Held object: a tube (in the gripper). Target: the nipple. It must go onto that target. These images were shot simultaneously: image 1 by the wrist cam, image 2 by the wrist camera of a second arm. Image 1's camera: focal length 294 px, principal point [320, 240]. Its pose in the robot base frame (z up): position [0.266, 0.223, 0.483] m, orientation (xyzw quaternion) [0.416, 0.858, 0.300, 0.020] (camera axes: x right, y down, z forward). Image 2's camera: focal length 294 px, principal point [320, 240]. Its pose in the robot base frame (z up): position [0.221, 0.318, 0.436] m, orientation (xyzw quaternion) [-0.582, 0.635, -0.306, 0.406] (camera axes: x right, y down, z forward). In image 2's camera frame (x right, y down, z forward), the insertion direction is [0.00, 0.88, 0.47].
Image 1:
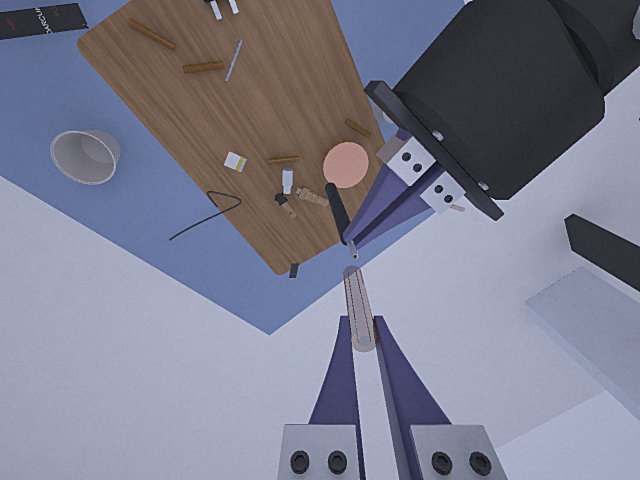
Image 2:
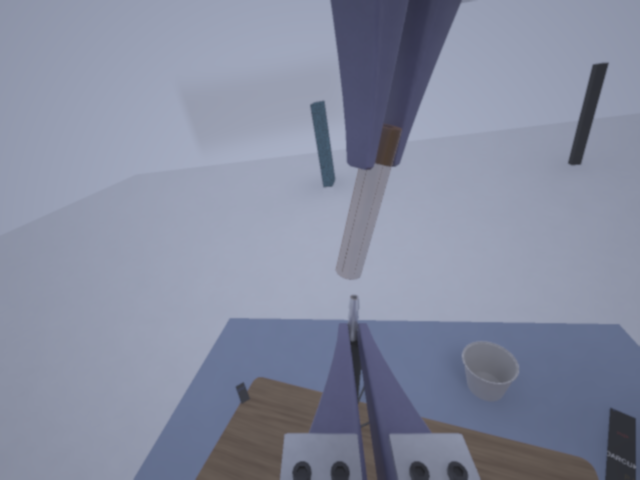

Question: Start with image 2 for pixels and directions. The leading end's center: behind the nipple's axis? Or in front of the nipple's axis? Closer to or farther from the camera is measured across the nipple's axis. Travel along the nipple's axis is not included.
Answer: behind

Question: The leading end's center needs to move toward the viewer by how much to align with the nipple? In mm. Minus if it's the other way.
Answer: 5.7

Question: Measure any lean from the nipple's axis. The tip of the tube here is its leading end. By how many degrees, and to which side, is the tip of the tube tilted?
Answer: 9° to the left
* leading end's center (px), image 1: [352, 273]
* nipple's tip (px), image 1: [355, 256]
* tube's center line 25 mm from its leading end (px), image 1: [357, 300]
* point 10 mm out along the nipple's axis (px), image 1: [358, 267]
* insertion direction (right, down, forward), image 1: [-0.08, -0.47, 0.88]
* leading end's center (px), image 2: [348, 272]
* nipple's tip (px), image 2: [354, 297]
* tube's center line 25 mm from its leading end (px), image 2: [363, 210]
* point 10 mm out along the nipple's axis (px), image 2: [356, 274]
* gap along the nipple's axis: 6.6 mm
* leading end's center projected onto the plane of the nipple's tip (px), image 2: [347, 286]
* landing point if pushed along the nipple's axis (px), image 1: [350, 266]
